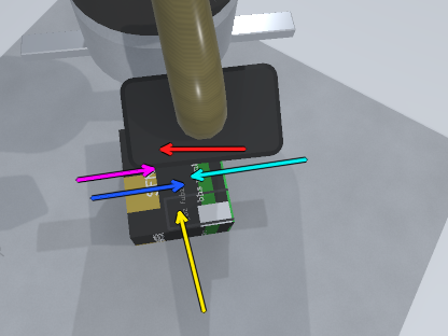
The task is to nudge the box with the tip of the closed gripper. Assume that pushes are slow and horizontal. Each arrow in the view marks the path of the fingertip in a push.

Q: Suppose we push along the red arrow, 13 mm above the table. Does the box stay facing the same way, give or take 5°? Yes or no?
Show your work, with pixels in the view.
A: The push goes from (244, 148) to (162, 149).
In the view, it goes mostly left.
The center of mass is at (174, 181).
The push's line passes above the center of mass.
Pushing left, above the center of mass, turns it counterclockwise.
Answer: No
